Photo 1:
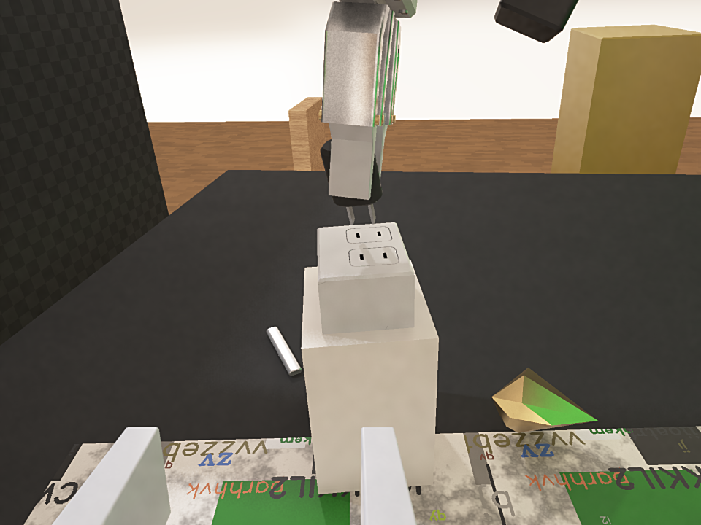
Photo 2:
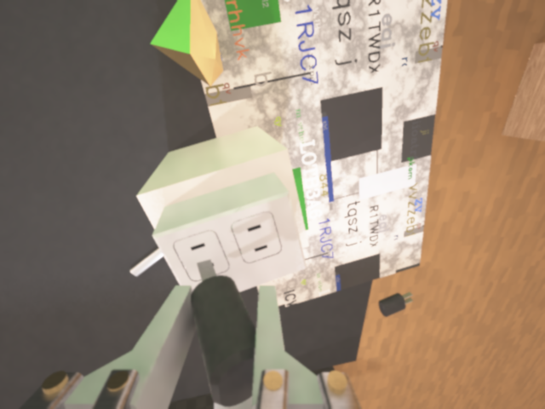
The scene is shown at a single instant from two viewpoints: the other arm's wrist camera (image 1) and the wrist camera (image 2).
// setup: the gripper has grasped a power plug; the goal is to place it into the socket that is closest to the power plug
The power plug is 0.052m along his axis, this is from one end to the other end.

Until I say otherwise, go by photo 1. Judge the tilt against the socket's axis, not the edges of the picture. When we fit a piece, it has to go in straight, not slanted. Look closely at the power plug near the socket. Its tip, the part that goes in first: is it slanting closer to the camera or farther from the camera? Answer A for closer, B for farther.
B

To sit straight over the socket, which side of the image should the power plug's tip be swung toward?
Left

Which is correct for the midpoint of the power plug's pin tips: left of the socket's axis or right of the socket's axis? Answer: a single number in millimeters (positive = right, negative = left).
-2.8

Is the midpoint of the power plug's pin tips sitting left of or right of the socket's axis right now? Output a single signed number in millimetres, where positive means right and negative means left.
-2.8

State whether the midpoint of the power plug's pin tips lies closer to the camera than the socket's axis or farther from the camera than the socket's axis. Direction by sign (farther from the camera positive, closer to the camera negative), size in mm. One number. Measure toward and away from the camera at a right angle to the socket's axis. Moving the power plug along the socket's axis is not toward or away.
-0.5

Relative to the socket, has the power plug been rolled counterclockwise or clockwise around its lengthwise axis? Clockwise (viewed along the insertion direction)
Clockwise
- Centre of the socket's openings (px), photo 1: (368, 234)
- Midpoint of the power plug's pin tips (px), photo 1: (363, 221)
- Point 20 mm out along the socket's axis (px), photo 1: (367, 203)
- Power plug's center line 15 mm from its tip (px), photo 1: (358, 200)
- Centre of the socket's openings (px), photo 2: (202, 256)
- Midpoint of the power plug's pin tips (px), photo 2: (204, 271)
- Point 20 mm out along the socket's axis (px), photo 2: (200, 284)
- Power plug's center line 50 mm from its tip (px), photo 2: (240, 378)
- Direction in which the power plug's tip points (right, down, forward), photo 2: [-0.43, -0.46, 0.78]
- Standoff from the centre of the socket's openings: 8.6 mm
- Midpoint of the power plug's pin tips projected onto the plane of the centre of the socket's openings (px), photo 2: (205, 260)
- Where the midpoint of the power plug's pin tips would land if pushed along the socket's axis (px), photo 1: (363, 235)

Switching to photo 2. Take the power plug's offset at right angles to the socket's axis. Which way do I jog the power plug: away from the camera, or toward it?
toward

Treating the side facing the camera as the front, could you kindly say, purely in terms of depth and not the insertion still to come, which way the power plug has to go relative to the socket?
Toward the front
